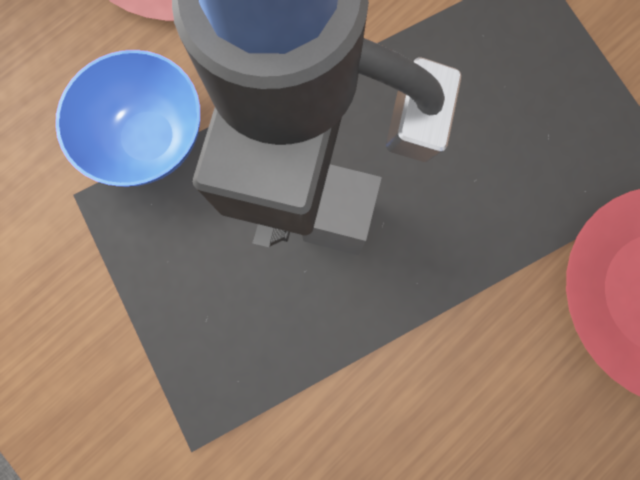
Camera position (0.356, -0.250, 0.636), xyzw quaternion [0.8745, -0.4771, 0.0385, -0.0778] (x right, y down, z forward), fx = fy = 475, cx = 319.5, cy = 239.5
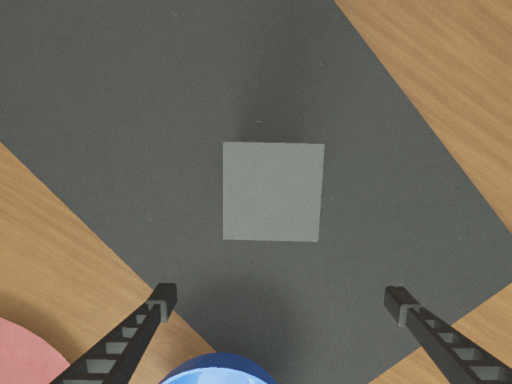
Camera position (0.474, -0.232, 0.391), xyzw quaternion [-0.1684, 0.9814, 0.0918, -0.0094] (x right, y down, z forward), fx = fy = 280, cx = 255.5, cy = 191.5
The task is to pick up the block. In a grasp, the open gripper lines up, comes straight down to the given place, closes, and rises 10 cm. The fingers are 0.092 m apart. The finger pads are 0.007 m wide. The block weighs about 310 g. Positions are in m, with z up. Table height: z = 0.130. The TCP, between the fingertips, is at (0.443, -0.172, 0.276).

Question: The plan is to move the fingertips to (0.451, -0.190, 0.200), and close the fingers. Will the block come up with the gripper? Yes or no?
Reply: Yes

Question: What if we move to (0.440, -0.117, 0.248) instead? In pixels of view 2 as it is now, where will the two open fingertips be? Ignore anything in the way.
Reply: (170, 349) and (328, 352)

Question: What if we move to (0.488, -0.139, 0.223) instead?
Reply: (121, 270) and (262, 272)

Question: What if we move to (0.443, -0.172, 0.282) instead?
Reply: (173, 299) and (389, 302)

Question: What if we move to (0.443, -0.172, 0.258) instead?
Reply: (187, 273) and (367, 275)
